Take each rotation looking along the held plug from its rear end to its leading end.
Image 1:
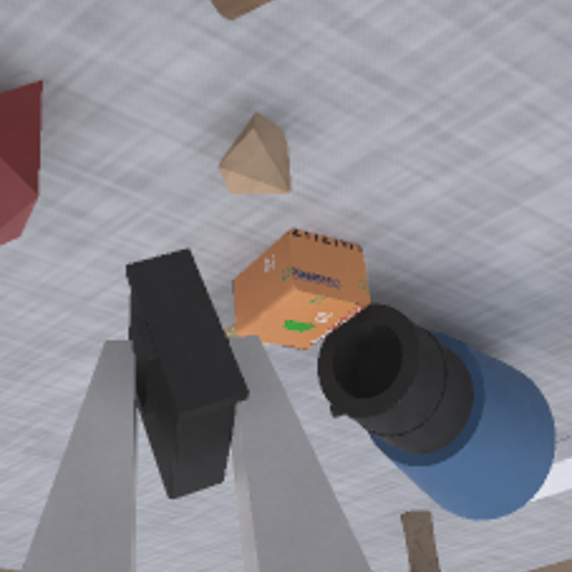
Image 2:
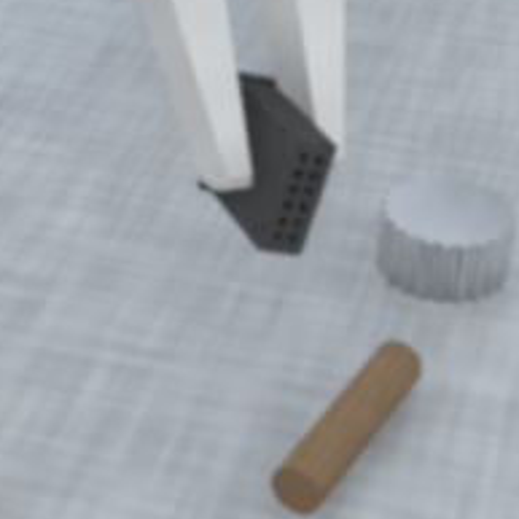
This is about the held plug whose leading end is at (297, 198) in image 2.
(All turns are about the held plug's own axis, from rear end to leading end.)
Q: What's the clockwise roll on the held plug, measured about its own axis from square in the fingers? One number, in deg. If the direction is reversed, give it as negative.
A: -17
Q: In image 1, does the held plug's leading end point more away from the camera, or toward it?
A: away
